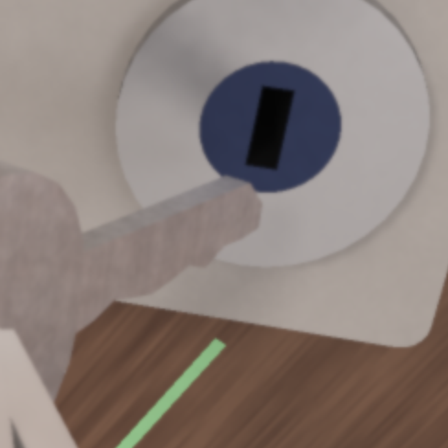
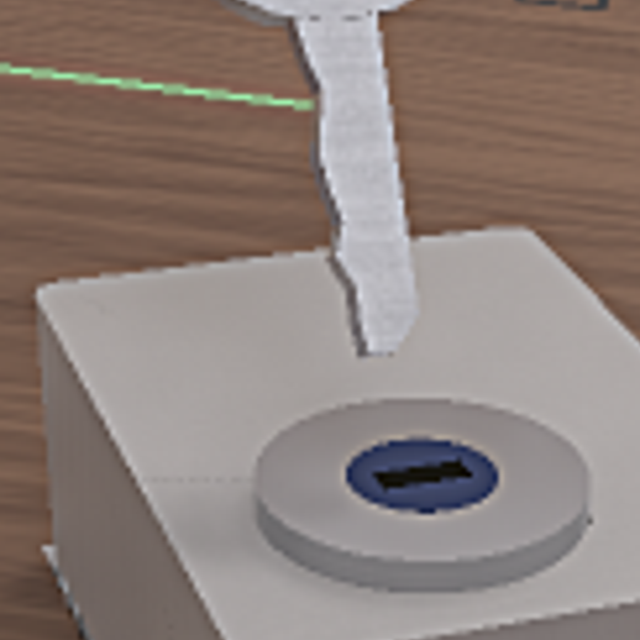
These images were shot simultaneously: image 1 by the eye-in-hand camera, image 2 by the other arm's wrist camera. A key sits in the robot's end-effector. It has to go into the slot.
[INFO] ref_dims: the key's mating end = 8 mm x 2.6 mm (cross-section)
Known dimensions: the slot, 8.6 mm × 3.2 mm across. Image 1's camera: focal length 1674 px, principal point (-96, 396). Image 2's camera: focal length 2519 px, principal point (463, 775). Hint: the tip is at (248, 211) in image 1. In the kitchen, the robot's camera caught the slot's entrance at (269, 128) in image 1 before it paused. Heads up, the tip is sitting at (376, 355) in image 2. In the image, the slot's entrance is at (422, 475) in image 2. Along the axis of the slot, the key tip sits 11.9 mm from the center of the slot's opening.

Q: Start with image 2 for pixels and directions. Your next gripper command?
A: Swing the key's tail end 9° right and 31° toward the camera, pivoting on its tip. Twist it 4° clockwise, as seen from its tail end. Shift the key 4.3 mm right. Then slide it straight in.
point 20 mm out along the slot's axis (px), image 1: (271, 209)
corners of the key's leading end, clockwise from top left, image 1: (238, 196), (262, 203), (258, 227), (235, 219)
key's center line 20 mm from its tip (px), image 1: (125, 265)
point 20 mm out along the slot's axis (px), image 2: (427, 269)
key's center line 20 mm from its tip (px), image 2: (344, 126)
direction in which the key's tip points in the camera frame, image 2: [0.14, 0.99, 0.07]
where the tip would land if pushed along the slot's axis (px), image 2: (375, 475)
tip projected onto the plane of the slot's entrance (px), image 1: (249, 164)
